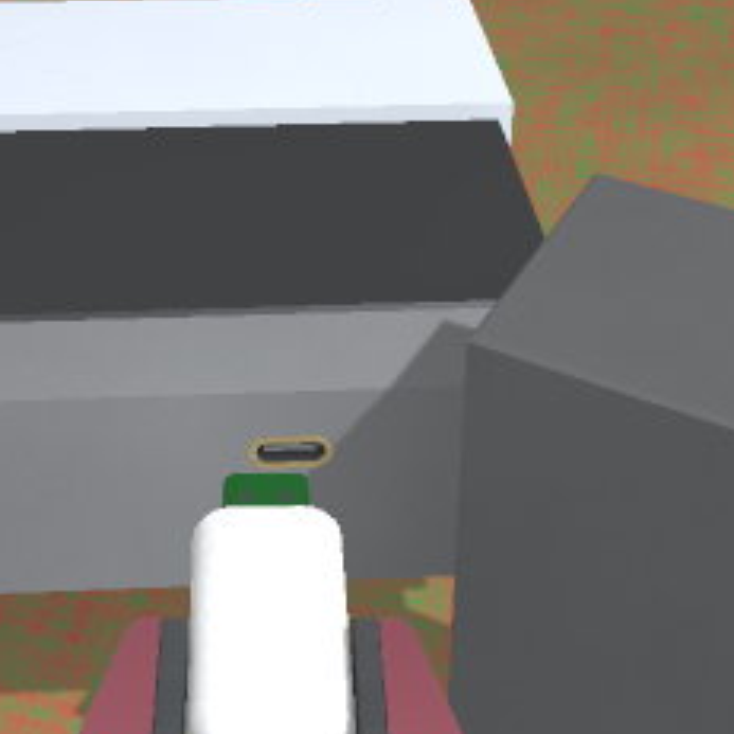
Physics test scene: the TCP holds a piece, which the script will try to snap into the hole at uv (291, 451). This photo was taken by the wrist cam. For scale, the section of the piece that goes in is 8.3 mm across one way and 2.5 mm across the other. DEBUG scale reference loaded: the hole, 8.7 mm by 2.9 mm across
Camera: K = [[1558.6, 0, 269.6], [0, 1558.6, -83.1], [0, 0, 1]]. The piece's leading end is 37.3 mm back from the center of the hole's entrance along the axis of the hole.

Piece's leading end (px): x=265, y=481
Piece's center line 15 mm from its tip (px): x=268, y=603
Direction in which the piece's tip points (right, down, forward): [-0.02, -0.38, 0.92]
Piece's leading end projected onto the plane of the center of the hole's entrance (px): x=250, y=265
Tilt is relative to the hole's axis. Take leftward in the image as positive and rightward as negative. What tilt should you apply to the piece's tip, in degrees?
2.1°
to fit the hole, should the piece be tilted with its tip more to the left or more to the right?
left
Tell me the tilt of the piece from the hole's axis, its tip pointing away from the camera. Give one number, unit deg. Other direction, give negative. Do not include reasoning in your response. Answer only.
-1.7
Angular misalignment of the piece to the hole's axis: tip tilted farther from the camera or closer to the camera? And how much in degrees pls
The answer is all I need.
1.7 degrees closer
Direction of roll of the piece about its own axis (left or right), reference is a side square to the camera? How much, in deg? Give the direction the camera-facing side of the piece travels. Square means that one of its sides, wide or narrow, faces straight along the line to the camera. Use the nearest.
0.9 degrees right
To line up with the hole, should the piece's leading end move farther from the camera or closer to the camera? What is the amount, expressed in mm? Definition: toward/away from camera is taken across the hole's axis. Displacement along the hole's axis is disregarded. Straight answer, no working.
28 mm farther
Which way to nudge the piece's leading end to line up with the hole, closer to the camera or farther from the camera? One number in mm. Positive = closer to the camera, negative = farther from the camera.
-28
